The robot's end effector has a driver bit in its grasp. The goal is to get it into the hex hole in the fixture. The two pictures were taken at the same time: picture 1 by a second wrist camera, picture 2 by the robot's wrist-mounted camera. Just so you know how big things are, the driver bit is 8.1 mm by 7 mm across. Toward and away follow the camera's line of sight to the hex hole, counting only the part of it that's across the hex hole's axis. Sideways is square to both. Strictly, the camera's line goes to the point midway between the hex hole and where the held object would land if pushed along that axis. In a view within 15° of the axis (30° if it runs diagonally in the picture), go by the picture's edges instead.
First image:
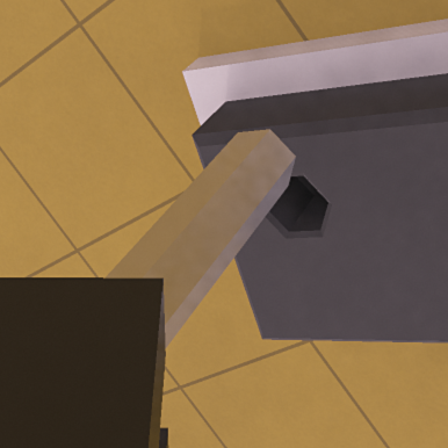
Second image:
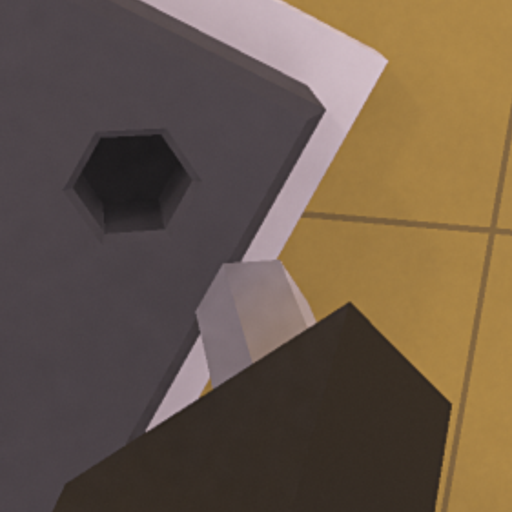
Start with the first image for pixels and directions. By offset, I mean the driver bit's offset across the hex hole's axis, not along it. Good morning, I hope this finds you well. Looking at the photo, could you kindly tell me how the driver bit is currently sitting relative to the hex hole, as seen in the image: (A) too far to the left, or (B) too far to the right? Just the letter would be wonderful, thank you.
A
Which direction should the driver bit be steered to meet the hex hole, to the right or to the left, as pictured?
It should be steered to the right.
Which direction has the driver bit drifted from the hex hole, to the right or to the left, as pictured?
It has drifted to the left.
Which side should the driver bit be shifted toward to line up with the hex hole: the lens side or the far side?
the far side
